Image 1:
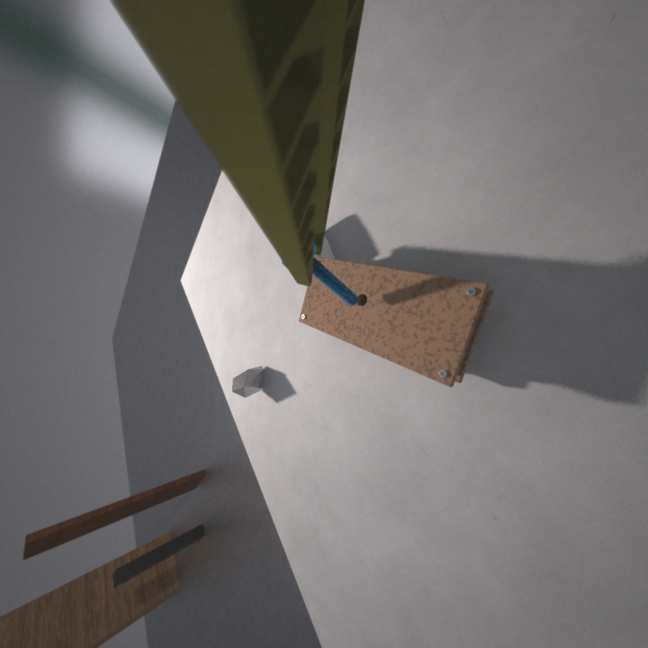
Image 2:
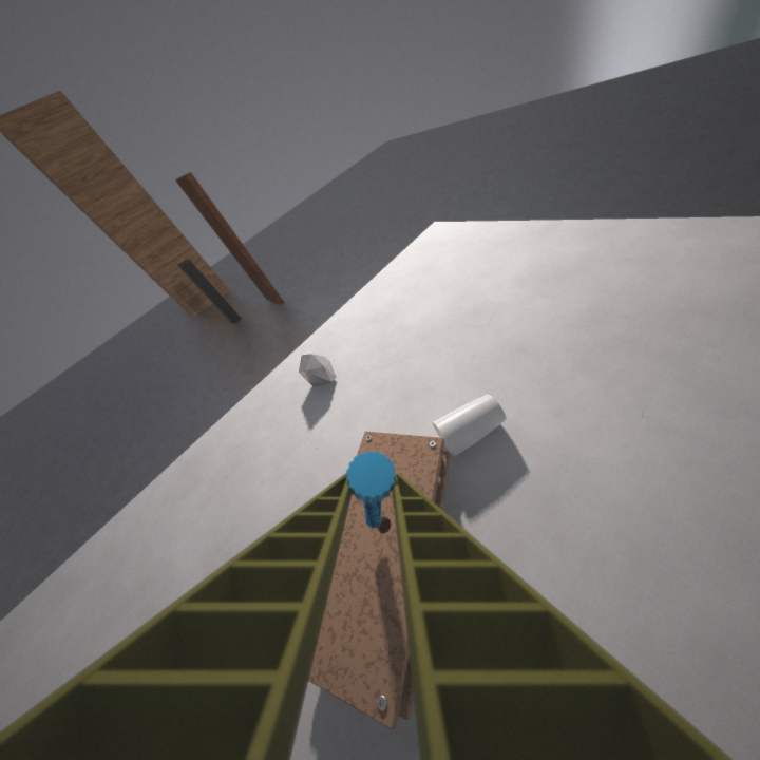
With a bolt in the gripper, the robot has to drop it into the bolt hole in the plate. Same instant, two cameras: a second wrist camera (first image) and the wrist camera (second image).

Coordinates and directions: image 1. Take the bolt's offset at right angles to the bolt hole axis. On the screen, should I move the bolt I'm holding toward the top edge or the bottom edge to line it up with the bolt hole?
top

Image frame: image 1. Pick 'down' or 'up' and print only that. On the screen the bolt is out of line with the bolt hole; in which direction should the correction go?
up

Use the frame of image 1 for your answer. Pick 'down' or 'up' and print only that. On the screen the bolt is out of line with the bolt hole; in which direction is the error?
down

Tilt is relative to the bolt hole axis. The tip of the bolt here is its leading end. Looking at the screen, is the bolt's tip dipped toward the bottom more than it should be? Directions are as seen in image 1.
Yes

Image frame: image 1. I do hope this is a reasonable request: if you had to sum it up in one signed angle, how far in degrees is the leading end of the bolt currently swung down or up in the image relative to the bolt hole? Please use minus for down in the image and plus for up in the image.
-19°

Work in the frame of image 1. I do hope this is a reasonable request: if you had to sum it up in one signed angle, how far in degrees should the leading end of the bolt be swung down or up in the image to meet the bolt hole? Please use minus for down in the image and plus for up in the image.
+19°

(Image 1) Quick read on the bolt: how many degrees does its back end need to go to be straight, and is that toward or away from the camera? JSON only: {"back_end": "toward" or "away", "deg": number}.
{"back_end": "toward", "deg": 8}

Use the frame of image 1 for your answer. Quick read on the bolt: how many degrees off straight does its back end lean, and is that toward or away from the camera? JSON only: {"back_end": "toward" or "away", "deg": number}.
{"back_end": "away", "deg": 8}

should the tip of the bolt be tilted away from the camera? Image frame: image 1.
yes
